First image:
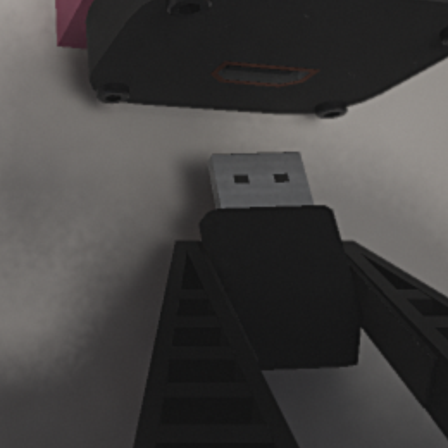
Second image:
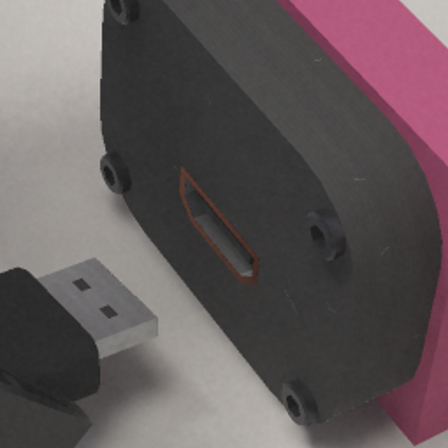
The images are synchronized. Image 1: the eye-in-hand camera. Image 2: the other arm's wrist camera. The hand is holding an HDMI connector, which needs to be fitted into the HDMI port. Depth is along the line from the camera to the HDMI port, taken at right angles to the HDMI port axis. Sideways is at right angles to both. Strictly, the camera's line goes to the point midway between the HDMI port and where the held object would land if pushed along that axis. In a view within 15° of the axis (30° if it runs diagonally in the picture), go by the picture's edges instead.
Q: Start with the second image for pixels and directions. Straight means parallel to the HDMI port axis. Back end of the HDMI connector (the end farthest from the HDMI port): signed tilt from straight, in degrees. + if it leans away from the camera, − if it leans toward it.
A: -3°

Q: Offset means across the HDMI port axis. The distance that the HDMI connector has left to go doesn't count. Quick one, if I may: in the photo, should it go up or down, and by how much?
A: Up, 3.3 mm

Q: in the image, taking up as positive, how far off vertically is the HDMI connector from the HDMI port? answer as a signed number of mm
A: -3.3 mm

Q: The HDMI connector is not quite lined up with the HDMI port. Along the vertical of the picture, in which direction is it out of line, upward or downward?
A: Downward

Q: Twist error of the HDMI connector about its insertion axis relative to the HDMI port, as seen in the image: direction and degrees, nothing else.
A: counterclockwise 13°

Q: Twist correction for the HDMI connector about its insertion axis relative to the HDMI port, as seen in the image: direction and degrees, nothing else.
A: clockwise 13°

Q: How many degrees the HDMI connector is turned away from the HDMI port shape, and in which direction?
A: 13° counterclockwise

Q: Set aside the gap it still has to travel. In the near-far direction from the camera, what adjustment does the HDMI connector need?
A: Move it nearer the camera.

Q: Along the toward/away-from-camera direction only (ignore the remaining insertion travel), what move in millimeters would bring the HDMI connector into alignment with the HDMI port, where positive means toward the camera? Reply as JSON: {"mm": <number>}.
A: {"mm": 5.3}

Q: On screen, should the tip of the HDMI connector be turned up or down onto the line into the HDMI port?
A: up

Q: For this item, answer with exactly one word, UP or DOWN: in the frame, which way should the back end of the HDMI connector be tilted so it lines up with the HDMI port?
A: DOWN

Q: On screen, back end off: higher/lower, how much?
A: Higher, 2°
